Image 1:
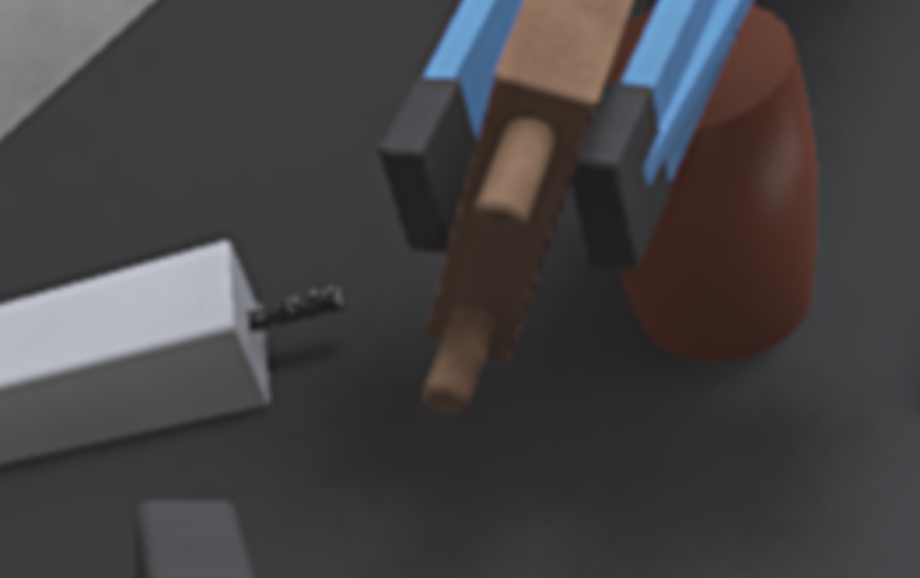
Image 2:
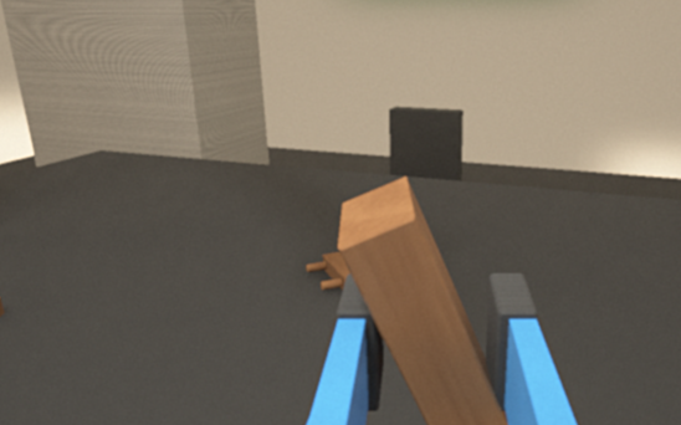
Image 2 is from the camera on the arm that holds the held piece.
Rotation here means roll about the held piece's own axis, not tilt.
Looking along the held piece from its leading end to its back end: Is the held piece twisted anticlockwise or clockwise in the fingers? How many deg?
Clockwise, 22°

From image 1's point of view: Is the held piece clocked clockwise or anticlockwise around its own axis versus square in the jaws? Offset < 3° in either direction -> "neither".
Clockwise

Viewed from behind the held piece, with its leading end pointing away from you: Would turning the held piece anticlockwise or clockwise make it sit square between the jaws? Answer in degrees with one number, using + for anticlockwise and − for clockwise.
-22
